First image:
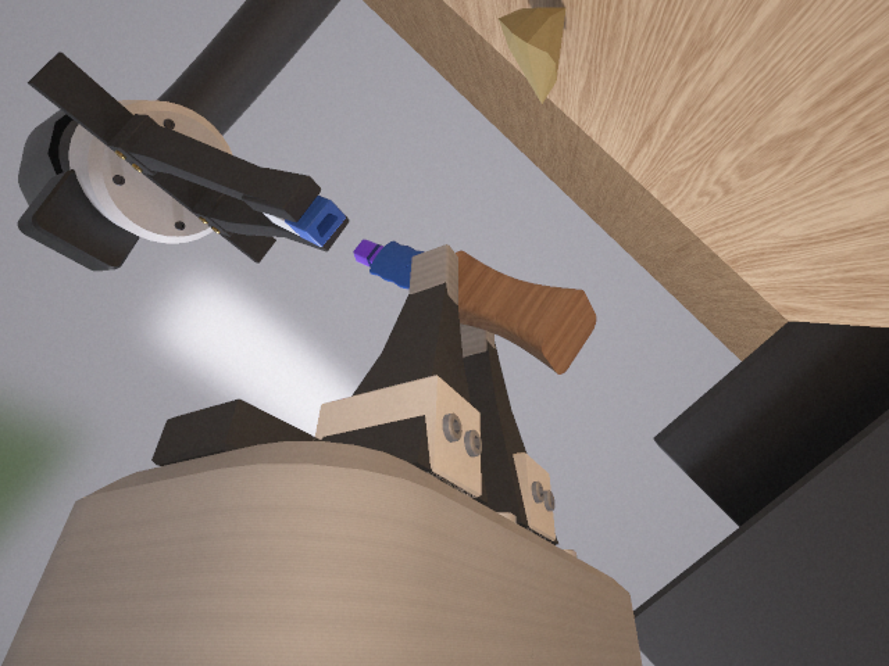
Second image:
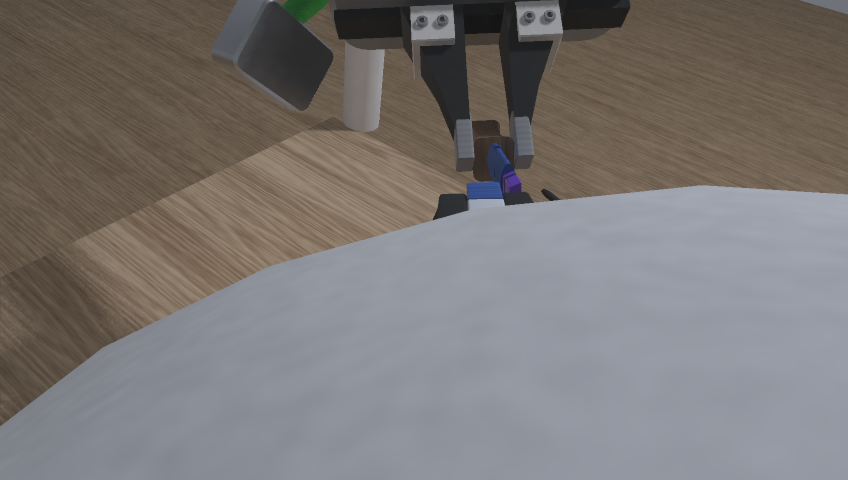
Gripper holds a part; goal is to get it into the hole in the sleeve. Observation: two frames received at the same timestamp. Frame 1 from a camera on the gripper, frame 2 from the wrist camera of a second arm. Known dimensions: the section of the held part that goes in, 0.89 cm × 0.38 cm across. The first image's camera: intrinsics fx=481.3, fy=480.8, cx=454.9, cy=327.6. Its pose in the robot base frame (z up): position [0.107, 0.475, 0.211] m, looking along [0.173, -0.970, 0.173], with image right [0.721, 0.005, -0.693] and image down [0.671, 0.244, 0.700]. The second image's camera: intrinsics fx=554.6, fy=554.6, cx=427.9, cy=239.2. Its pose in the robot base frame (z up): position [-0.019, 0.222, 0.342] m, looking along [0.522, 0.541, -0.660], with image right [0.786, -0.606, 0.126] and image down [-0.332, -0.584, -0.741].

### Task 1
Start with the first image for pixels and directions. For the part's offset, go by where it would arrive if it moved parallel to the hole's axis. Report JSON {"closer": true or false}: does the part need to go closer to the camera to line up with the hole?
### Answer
{"closer": true}

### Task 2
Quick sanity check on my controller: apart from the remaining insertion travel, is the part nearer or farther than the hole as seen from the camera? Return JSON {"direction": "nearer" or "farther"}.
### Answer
{"direction": "farther"}

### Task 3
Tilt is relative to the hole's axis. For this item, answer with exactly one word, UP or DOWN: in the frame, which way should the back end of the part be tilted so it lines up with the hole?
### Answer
DOWN

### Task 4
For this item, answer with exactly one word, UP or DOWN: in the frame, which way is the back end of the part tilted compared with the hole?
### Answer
UP

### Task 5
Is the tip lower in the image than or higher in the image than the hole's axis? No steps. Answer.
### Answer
lower

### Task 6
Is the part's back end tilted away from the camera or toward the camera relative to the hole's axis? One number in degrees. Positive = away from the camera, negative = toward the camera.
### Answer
-4

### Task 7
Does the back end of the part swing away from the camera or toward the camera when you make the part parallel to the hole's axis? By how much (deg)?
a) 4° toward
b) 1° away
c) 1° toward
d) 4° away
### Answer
d

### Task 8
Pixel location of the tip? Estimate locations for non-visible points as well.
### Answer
[361, 248]

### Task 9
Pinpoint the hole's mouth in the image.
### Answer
[326, 224]

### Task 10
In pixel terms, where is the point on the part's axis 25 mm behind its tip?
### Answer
[403, 265]

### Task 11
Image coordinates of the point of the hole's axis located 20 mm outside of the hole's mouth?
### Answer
[359, 238]

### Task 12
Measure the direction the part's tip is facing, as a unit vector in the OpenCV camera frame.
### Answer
[-0.67, -0.33, 0.66]

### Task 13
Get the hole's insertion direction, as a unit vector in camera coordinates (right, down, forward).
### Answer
[-0.70, -0.37, 0.61]

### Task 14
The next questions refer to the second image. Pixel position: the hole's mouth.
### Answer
[482, 206]

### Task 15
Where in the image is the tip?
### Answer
[515, 196]

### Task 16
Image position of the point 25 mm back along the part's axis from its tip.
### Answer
[503, 175]

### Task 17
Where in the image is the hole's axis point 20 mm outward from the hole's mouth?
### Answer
[480, 186]

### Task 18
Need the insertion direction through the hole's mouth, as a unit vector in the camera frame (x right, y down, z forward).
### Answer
[-0.05, 0.37, -0.93]

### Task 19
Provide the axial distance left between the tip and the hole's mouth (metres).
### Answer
0.0102

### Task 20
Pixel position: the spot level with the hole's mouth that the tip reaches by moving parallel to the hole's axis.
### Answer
[518, 207]

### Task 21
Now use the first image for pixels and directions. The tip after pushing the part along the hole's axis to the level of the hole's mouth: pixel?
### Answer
[345, 241]
